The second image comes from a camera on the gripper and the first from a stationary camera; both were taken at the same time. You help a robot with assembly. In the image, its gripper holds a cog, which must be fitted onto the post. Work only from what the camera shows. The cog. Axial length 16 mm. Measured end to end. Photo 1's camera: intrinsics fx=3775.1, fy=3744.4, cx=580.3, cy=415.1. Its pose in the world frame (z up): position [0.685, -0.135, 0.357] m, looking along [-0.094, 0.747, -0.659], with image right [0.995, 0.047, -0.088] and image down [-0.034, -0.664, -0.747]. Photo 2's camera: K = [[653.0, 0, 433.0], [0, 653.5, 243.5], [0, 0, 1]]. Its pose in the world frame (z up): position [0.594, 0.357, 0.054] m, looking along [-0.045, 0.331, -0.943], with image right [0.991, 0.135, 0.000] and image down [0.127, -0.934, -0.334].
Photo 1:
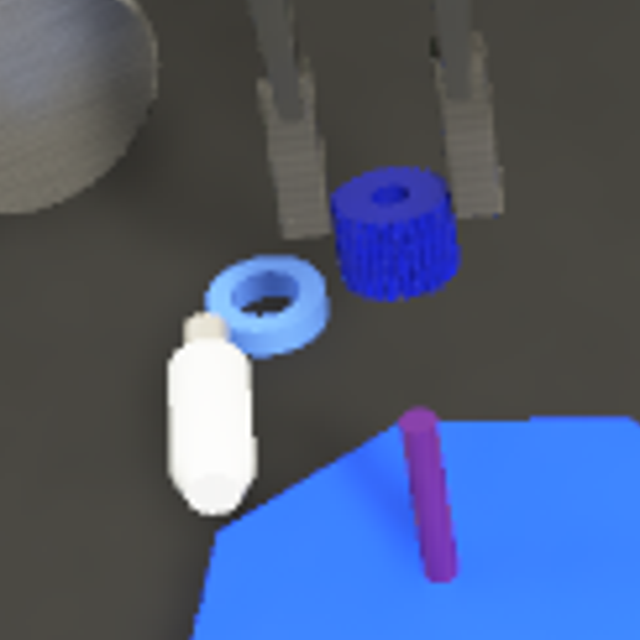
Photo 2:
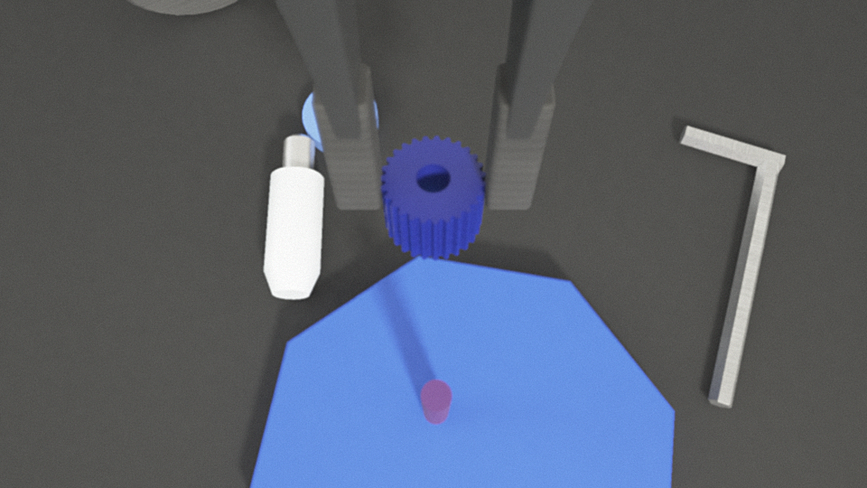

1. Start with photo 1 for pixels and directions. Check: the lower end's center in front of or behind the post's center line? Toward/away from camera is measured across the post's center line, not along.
behind

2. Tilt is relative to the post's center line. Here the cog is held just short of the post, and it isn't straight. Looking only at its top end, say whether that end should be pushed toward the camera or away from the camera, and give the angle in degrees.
Toward the camera, 9.1°

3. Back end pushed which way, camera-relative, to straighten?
Toward the camera.

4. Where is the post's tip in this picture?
(418, 420)

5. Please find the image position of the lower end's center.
(400, 270)

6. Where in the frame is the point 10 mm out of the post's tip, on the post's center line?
(411, 379)

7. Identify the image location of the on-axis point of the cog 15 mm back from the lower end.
(390, 201)

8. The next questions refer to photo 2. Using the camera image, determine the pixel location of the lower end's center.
(433, 217)

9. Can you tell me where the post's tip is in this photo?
(436, 395)

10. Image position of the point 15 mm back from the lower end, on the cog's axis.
(433, 182)

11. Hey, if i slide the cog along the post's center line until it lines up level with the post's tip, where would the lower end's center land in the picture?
(433, 222)

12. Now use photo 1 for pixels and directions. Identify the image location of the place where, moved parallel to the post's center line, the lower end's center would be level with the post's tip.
(402, 281)

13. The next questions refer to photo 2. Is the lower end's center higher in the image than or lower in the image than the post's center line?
higher

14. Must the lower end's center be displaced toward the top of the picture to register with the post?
no
